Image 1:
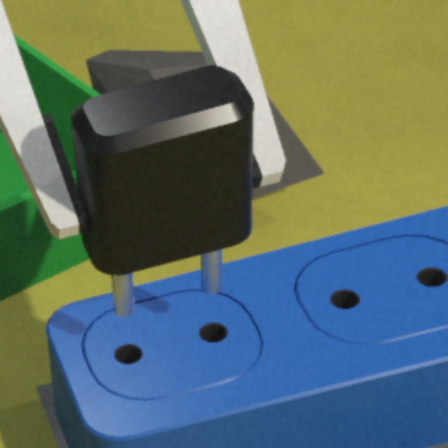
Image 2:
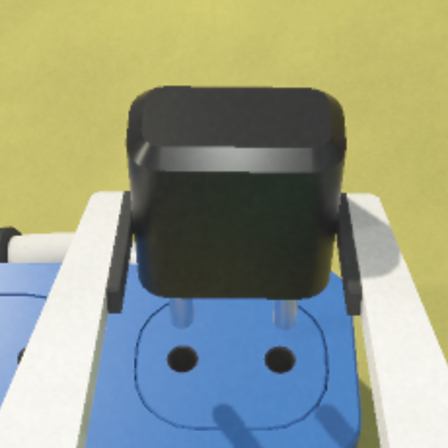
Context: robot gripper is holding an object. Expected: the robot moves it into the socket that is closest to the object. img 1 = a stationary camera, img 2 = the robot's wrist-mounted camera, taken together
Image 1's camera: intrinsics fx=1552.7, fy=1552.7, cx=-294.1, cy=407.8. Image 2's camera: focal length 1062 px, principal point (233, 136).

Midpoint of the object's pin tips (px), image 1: (167, 300)
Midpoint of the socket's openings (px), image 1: (170, 343)
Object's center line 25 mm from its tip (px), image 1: (164, 213)
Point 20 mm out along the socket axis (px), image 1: (168, 278)
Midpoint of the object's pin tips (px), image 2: (233, 320)
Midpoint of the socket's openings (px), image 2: (231, 359)
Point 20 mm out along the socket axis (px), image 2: (231, 300)
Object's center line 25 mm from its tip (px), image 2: (234, 237)
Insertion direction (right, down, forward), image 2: [0.00, 0.69, 0.73]
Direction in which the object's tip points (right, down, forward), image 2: [-0.01, 0.69, 0.73]
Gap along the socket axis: 13 mm
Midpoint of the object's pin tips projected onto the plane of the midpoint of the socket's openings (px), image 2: (232, 359)
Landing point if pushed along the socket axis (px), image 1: (169, 343)

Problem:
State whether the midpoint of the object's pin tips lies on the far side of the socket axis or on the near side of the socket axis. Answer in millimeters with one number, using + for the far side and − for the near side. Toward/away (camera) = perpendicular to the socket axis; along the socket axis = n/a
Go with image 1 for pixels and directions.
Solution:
0

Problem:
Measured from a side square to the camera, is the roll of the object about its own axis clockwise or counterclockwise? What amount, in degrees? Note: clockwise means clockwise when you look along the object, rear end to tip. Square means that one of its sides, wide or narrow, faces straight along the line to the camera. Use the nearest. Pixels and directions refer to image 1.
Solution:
16.8° counterclockwise

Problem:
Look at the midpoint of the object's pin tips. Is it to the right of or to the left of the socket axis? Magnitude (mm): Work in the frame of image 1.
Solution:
0 mm

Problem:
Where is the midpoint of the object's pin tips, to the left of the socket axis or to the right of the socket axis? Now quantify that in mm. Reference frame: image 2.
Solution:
0 mm

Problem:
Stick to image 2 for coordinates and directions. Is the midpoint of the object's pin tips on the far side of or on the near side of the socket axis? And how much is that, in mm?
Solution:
0 mm
